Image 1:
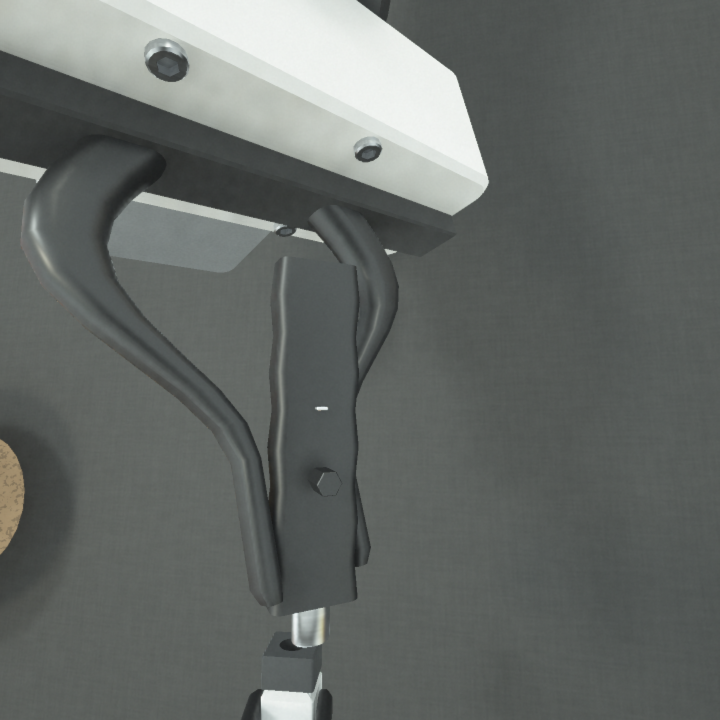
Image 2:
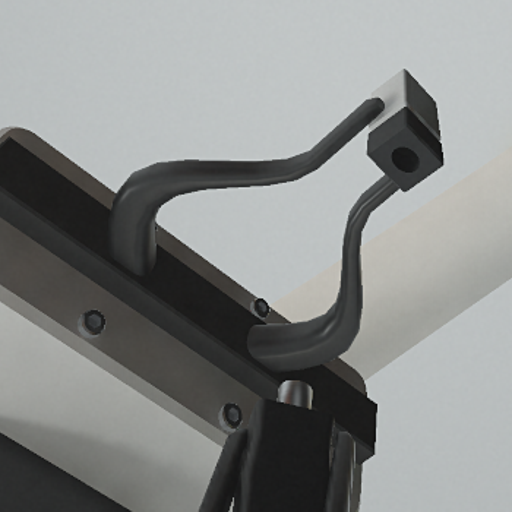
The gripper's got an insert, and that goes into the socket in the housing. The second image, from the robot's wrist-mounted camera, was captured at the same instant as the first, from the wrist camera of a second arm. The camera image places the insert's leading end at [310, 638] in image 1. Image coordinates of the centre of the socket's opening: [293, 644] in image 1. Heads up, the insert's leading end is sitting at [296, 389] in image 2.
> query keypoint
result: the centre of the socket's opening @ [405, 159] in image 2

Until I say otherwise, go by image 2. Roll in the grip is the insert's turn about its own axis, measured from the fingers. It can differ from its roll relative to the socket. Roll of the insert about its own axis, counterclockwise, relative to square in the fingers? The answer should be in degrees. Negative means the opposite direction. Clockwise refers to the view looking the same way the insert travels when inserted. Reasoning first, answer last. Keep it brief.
Across its tip, its midline runs from [279, 385] to [312, 393]
Square in the fingers, that would run from [279, 390] to [312, 389]
So it's rolled about 19° clockwise
Answer: -19

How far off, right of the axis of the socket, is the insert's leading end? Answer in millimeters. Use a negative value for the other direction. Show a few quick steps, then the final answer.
Tip at [296, 389], socket at [405, 159]
Gap along the axis ≈ 20.1 mm
Pushed straight in, it lands at [311, 292]
Its miss has a component of 83.6 px left
Scale that way ≈ 5.55 px/mm
Offset = 83.6 / 5.55 = 15.1 mm
Answer: -15.1

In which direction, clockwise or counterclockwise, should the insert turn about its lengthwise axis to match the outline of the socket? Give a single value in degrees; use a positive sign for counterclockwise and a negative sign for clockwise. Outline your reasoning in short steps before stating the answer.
Across its tip, its midline runs from [279, 385] to [312, 393]
Matched to the socket, that would run from [284, 380] to [307, 399]
So it's rolled about 30° counterclockwise
Answer: -30

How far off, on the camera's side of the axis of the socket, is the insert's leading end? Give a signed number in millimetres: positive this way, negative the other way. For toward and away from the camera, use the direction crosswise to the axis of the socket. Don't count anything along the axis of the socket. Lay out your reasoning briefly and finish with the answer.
Image 2: tip at [296, 389], socket at [405, 159]
Image 1: tip at [310, 638], socket at [293, 644]
Let g be the gap along the axis, d the offset away from image 2's camera, and s the offset to the right in image 2
s ≈ -15.1 mm
In image 2 it looks 34.4 mm out along the axis: 0.55 g + 0.83 d + 0.1 s = 34.4
In image 1 it looks 0.5 mm out along the axis: 0.86 g - 0.43 d + 0.26 s = 0.5
Solving: g = 20.1 mm, d = 29.9 mm
Answer: -29.9

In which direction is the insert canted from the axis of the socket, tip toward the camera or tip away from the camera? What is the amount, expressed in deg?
Away, 1 deg

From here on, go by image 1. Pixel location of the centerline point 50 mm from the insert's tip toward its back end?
[315, 280]

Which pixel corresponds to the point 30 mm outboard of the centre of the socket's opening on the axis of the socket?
[294, 499]

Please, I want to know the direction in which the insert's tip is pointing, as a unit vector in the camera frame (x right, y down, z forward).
[-0.01, 1.00, -0.07]

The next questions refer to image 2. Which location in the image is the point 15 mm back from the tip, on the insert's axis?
[283, 487]

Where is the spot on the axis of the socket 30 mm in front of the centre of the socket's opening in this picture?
[409, 290]

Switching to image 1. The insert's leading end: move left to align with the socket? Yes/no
Yes
